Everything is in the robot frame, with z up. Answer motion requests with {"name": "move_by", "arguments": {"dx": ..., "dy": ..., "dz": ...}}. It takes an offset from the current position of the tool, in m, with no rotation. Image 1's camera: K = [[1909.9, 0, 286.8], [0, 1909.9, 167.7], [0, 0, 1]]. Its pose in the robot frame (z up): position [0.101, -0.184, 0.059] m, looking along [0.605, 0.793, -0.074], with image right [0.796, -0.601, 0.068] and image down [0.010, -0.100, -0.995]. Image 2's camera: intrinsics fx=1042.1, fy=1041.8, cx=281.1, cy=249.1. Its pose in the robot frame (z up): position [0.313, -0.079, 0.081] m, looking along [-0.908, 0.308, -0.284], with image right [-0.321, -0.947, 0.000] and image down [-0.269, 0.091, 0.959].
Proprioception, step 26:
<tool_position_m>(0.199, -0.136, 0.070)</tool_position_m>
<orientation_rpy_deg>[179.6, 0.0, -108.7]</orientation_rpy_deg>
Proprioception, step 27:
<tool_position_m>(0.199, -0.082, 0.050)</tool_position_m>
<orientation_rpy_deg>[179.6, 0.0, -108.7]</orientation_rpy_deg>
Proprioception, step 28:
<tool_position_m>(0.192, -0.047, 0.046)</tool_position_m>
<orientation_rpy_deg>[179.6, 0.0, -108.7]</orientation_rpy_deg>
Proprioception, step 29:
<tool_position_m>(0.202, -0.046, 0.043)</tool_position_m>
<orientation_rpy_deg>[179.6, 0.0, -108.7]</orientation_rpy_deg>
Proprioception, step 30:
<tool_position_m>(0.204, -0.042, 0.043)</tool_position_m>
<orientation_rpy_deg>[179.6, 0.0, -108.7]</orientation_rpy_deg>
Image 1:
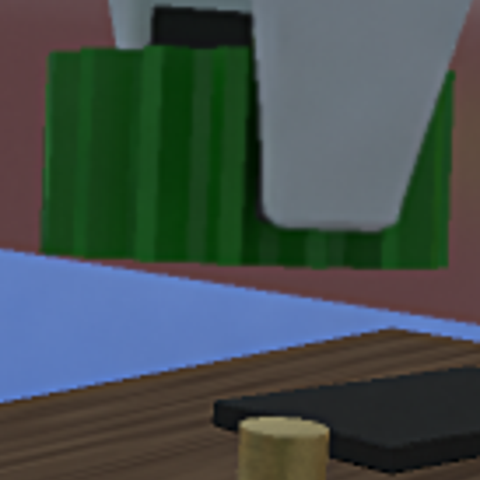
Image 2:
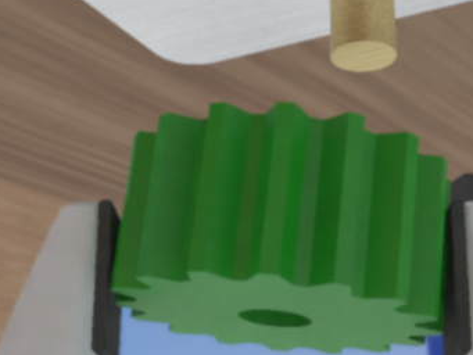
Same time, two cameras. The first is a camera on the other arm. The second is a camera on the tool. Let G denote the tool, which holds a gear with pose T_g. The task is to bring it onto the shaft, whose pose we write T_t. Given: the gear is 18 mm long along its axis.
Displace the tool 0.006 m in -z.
{"name": "move_by", "arguments": {"dx": 0.000, "dy": 0.000, "dz": -0.006}}
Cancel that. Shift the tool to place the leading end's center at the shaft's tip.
{"name": "move_by", "arguments": {"dx": -0.001, "dy": -0.009, "dz": -0.014}}
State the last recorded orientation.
[179.6, 0.0, -108.7]
